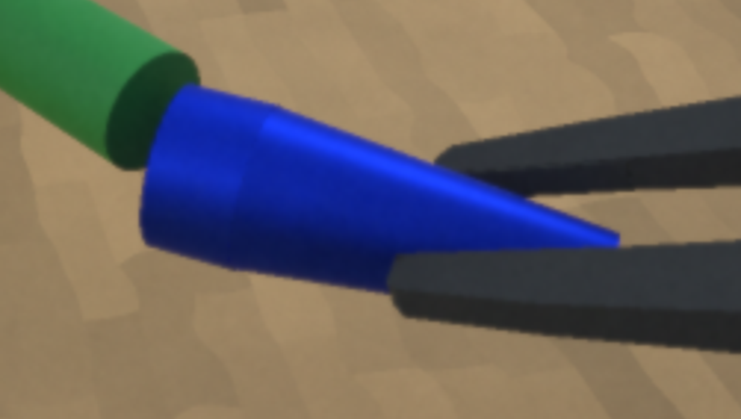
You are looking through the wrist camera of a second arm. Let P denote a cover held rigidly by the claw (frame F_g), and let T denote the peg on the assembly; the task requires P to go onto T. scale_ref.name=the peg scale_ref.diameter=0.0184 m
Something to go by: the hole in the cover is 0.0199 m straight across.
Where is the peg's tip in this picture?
(153, 112)
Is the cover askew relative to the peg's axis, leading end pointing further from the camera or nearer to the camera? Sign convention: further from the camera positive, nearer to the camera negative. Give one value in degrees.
-18
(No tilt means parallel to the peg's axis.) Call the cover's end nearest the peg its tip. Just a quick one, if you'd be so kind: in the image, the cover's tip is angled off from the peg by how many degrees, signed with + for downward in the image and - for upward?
+17°
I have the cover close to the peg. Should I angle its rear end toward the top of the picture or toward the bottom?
Bottom
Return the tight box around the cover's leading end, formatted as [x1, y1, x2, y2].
[138, 83, 198, 246]
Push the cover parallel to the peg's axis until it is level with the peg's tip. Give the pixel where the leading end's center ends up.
(137, 144)
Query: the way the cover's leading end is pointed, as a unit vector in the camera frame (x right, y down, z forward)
[-0.92, -0.27, 0.30]
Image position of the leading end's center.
(169, 165)
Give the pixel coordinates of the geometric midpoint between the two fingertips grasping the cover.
(415, 227)
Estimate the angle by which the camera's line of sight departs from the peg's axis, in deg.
54
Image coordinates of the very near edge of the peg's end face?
(120, 90)
